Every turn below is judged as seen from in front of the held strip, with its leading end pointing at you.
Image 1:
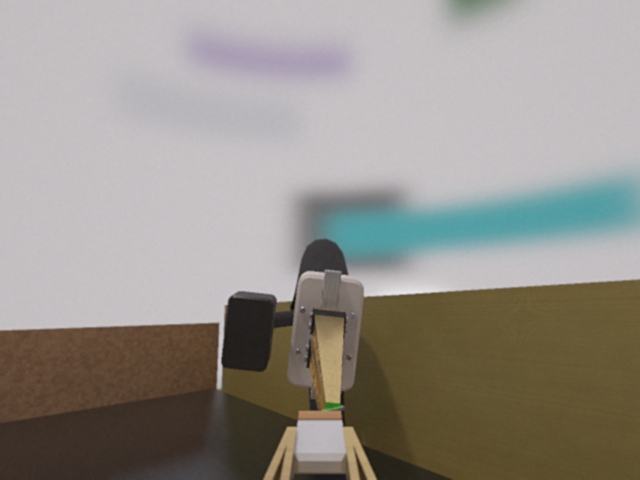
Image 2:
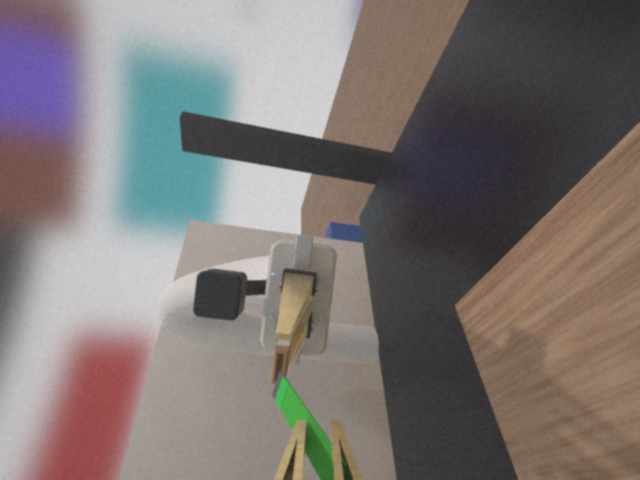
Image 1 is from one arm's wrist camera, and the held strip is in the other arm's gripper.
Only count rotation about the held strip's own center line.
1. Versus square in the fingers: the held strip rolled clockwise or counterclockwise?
Counterclockwise
